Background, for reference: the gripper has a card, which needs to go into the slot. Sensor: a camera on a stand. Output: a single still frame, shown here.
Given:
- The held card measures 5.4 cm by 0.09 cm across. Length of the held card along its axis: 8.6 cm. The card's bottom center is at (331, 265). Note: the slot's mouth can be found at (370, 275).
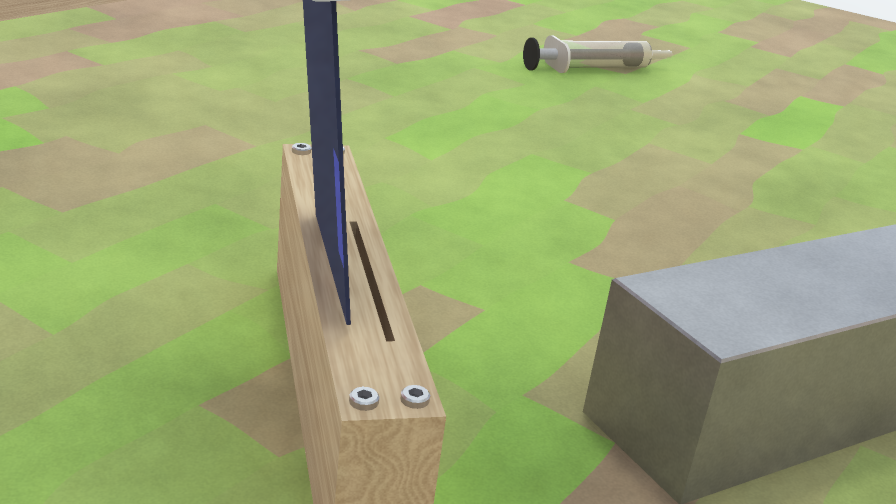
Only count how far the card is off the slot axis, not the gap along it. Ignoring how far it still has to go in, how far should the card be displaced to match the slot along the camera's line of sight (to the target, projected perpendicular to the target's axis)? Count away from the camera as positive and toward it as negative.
-2.0 mm
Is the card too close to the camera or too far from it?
Too far
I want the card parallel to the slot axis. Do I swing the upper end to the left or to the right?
right
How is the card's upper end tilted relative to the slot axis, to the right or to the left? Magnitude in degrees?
left, 6 degrees
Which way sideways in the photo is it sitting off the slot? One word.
left
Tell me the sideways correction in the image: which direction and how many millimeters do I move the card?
Right, 8.9 mm
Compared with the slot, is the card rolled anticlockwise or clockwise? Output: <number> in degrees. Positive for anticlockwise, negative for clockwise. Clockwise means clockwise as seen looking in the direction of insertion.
+1
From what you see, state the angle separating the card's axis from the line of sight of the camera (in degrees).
62 degrees
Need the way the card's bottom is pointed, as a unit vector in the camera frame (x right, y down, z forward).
[-0.01, 0.89, 0.46]
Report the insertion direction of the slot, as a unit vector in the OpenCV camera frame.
[-0.12, 0.88, 0.46]
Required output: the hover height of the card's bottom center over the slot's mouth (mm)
0.8 mm
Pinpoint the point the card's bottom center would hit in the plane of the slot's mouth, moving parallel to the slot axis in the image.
(331, 267)
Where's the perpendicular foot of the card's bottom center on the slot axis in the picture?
(370, 272)
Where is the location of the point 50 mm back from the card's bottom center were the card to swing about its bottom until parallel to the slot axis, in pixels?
(347, 52)
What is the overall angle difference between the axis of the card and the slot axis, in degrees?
6 degrees
